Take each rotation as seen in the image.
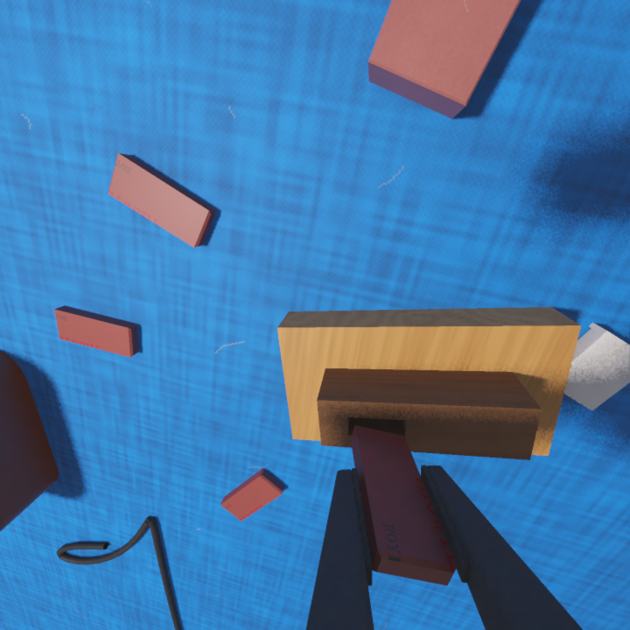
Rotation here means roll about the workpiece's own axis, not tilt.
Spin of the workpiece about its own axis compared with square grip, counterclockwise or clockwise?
Clockwise
